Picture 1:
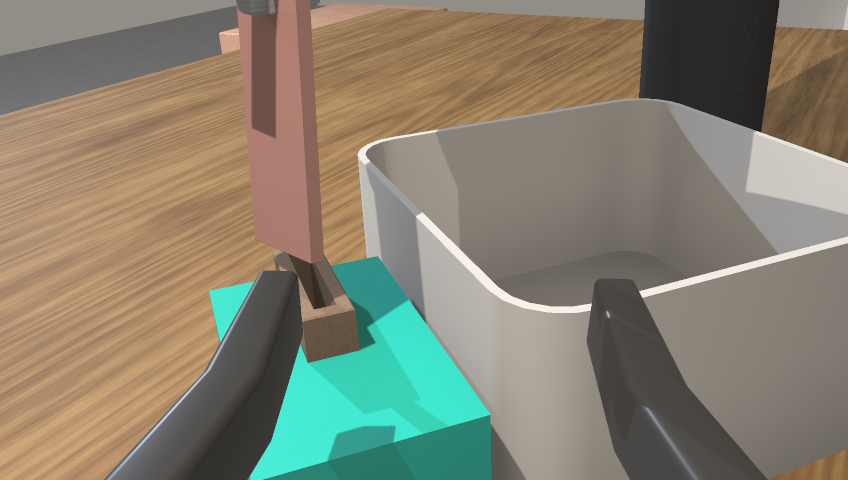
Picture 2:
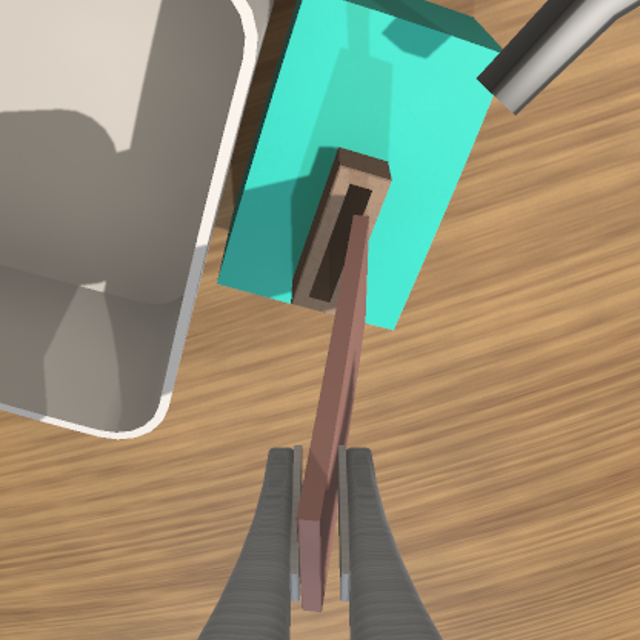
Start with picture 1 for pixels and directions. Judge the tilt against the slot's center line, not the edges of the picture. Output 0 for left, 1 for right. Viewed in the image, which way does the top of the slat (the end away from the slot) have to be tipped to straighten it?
0
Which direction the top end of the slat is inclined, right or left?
It is inclined to the right.
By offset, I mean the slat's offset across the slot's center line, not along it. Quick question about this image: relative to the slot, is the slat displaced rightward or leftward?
It's displaced leftward.
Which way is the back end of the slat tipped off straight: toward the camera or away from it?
The back end is tipped away from the camera.
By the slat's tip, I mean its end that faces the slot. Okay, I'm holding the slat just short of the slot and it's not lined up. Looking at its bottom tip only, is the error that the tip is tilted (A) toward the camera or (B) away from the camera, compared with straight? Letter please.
A
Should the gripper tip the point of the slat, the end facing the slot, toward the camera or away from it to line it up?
Away from it
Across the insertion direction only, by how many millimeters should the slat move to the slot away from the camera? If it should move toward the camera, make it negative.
+0.7 mm
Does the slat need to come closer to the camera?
No.
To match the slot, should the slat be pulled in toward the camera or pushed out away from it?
Pushed out
